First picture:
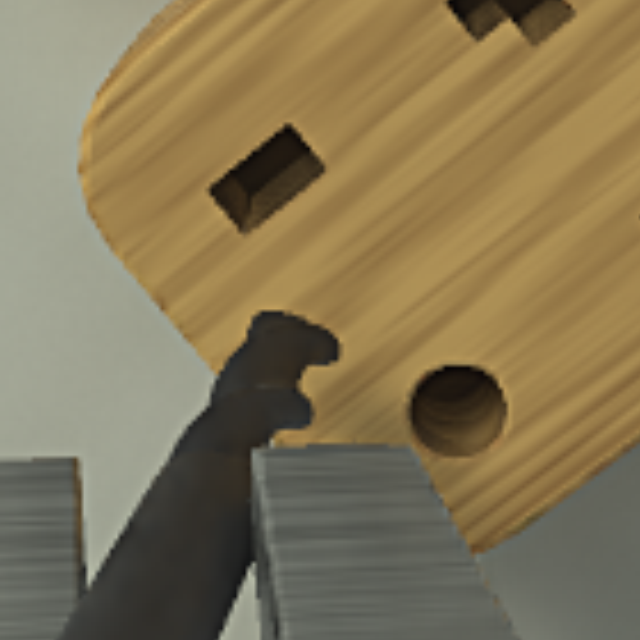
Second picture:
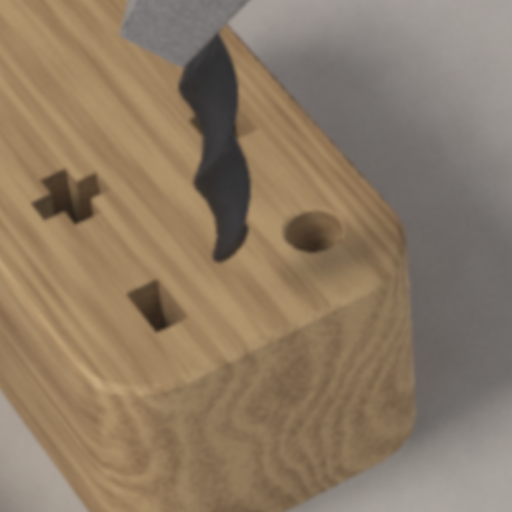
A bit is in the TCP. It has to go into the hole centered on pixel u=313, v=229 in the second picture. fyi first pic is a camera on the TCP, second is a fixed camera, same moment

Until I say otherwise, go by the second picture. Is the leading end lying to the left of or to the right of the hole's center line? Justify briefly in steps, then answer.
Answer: Leading end at (230, 242), hole at (313, 229)
Gap along the axis ≈ 7.6 mm
Pushed straight in, it lands at (237, 296)
Its miss has a component of 83.2 px to the left
Scale that way ≈ 10.32 px/mm
Offset = 83.2 / 10.32 = 8.1 mm
Answer: left
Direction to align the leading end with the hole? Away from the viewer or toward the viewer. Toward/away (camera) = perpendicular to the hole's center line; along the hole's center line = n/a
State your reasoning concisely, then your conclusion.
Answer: The second picture: leading end at (230, 242), hole at (313, 229)
The first picture: leading end at (296, 337), hole at (458, 413)
Let g be the gap along the axis, d the offset away from the second picture's camera, and s the offset to the right in the second picture
s ≈ -8.1 mm
In the second picture it looks -0.5 mm out along the axis: 0.69 g + 0.72 d + 0.02 s = -0.5
In the first picture it looks -7.6 mm across the axis (right is positive): 1.0 d - 0.02 s = -7.6
Solving: g = 7.6 mm, d = -7.8 mm
Answer: away
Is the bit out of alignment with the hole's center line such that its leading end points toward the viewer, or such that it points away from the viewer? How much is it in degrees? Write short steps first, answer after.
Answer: If it were straight, the bit would be seen about 44° from end-on
It's seen about 37° from end-on
Its rear end leans 44 - 37 = 7° toward the viewer, so its leading end points away from the viewer
Answer: 7 degrees away
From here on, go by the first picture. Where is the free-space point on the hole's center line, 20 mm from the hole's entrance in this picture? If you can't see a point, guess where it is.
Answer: (481, 509)
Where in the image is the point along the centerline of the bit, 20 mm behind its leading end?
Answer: (246, 434)
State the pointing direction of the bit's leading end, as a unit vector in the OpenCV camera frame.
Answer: [0.20, -0.27, 0.94]
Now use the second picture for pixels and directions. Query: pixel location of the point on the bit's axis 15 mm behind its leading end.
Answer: (215, 141)
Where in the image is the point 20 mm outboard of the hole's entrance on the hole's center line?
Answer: (299, 78)
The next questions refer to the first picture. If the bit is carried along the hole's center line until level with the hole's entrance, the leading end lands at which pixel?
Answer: (297, 309)
